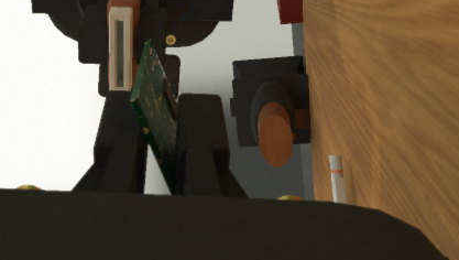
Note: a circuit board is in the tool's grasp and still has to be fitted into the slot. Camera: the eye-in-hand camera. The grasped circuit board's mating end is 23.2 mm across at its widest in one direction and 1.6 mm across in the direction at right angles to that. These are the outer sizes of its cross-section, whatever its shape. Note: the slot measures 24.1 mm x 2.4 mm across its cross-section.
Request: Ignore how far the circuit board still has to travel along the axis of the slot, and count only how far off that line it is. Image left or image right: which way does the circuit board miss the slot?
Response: Image right

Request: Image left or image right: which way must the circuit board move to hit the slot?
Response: Image left

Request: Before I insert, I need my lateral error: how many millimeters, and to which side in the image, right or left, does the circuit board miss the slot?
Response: 14 mm, right

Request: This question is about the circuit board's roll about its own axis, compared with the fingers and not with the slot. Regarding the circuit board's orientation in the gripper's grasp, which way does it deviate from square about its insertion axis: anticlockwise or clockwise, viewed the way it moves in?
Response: Anticlockwise

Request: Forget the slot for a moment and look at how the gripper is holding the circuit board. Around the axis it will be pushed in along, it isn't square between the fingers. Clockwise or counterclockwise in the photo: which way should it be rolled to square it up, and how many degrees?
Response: clockwise, 24.3 degrees

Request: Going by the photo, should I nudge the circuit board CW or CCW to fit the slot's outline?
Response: Nudge it 24.3° CW.

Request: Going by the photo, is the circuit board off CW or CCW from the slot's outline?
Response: It's off 24.3° CCW.

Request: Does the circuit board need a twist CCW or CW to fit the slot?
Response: It needs a 24.3° twist CW.

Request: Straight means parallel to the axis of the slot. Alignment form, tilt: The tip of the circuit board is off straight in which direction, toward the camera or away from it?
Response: The tip is off straight by 11.6° away from the camera.

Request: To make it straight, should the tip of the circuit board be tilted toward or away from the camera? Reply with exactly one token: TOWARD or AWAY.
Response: TOWARD
